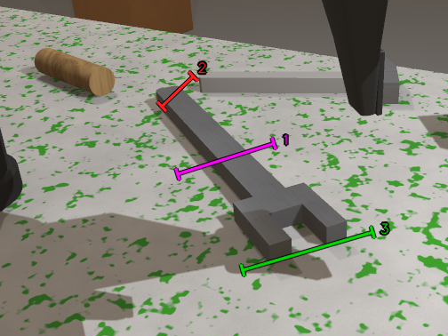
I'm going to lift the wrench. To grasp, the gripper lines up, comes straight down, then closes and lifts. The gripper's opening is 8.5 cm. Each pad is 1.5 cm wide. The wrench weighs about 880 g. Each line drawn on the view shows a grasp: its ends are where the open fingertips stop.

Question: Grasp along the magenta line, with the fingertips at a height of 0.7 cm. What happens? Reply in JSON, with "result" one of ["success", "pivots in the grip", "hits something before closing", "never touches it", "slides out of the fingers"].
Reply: {"result": "success"}
